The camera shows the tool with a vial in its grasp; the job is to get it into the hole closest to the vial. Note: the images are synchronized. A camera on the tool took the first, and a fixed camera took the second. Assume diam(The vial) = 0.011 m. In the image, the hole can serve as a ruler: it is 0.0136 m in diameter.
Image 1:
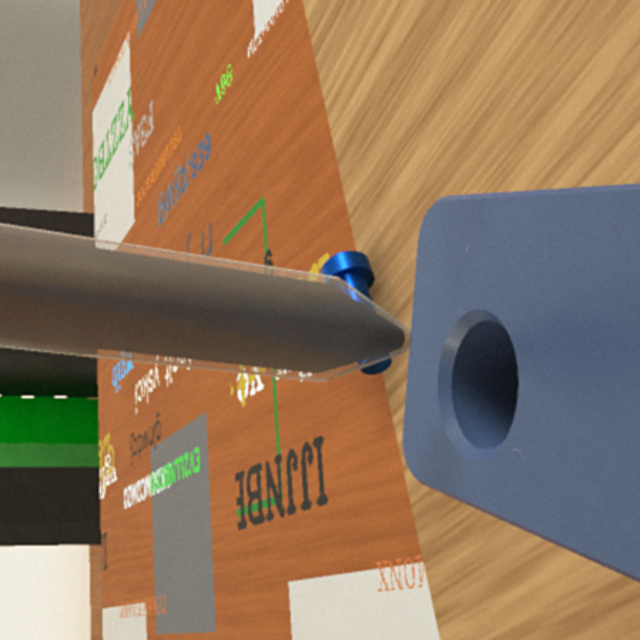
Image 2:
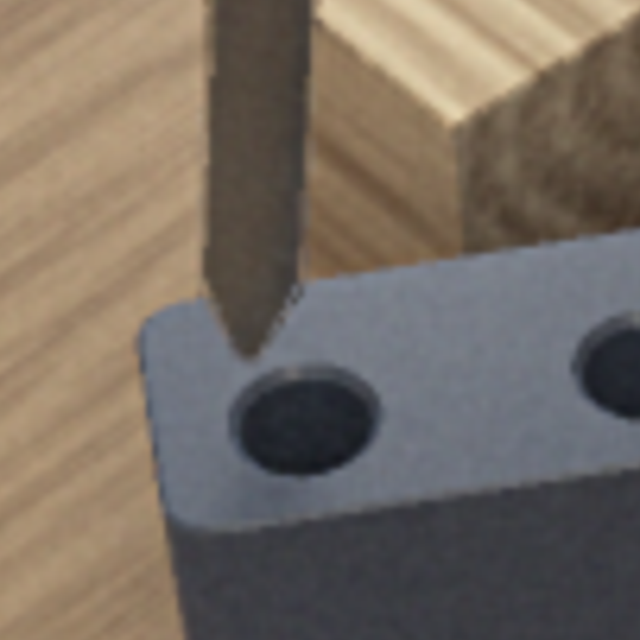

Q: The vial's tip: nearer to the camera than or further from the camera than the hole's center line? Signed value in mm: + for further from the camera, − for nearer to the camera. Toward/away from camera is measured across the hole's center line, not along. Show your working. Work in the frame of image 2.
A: Image 2: tip at (246, 356), hole at (304, 419)
Image 1: tip at (404, 339), hole at (475, 384)
Let g be the gap along the axis, d the offset away from image 2's camera, and s the offset to the right in image 2
s ≈ -4.9 mm
In image 2 it looks 7.0 mm out along the axis: 0.69 g + 0.73 d + 0.01 s = 7.0
In image 1 it looks -4.6 mm across the axis (down is positive): -0.99 d + 0.14 s = -4.6
Solving: g = 6.0 mm, d = 4.0 mm
Answer: +4.0

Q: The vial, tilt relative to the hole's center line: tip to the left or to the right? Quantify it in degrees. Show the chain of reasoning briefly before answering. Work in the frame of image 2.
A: Tip at (246, 356)
30 mm back along its center line: (258, 115)
If it were straight, that would be at (215, 138)
The difference has a component of 45.1 px to the right
At about 10.49 px/mm, that's 45.1 / 10.49 = 4.3 mm
Its tail end leans asin(4.3 / 30) = 8° that way, so its tip points to the left
Answer: 8° left

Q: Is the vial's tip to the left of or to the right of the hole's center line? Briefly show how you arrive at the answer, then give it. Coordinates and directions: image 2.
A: Tip at (246, 356), hole at (304, 419)
Gap along the axis ≈ 6.1 mm
Pushed straight in, it lands at (252, 398)
Its miss has a component of 48.3 px to the left
Scale that way ≈ 9.92 px/mm
Offset = 48.3 / 9.92 = 4.9 mm
Answer: Left

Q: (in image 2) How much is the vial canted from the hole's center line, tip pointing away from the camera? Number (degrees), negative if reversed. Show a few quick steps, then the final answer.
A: Tip at (246, 356)
30 mm back along its center line: (258, 115)
If it were straight, that would be at (215, 138)
The difference has a component of 19.7 px further from the camera
At about 7.12 px/mm, that's 19.7 / 7.12 = 2.8 mm
Its tail end leans asin(2.8 / 30) = 5° that way, so its tip points nearer to the camera
Answer: -5
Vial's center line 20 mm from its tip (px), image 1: (239, 317)
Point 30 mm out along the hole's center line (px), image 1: (201, 376)
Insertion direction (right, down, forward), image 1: [0.96, 0.03, 0.28]
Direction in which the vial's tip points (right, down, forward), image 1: [0.90, 0.11, 0.42]
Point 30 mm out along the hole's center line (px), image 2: (276, 205)
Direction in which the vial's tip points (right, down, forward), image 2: [-0.03, 0.75, 0.66]
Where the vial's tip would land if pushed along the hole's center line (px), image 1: (455, 341)

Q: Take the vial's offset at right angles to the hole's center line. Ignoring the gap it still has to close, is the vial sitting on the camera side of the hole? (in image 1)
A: No

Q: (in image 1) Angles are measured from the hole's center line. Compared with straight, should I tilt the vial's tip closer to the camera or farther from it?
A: Closer to the camera.

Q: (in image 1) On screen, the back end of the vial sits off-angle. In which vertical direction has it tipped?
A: Up
